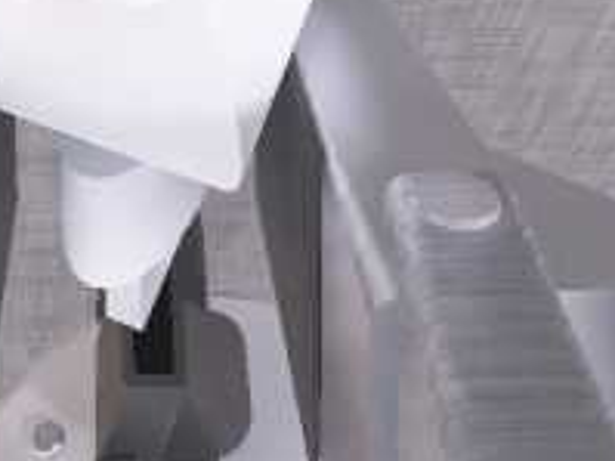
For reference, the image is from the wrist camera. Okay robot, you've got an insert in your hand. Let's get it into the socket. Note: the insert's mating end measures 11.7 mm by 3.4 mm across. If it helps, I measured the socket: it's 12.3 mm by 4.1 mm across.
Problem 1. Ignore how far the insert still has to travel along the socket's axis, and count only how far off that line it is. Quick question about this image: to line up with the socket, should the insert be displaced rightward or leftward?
It should be displaced rightward.
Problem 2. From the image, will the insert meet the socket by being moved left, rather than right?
No
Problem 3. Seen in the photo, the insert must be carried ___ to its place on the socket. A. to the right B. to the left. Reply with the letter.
A
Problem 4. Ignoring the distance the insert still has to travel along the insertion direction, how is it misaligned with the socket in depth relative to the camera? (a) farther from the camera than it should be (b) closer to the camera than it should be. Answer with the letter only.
b
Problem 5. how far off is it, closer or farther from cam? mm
closer, 2 mm
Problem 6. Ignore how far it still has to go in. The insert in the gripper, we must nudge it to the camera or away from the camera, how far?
Away from the camera, 2 mm.
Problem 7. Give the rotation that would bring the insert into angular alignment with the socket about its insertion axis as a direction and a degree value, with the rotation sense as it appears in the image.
anticlockwise 24 deg
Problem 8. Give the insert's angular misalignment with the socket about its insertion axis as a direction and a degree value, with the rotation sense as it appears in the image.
clockwise 24 deg
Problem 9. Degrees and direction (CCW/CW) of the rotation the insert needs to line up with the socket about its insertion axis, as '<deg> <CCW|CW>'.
24 CCW
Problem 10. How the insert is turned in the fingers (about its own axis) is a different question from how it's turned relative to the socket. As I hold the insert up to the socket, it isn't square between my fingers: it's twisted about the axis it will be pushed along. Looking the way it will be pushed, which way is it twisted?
Clockwise
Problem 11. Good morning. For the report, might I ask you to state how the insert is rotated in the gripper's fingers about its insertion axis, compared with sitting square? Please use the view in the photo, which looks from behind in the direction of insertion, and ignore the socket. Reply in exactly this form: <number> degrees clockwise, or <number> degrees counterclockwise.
24 degrees clockwise
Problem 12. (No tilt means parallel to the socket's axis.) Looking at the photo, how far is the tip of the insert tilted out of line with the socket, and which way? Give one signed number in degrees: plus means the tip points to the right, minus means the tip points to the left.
9°
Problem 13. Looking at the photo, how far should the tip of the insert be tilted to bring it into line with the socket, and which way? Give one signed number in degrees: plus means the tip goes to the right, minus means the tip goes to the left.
-9°
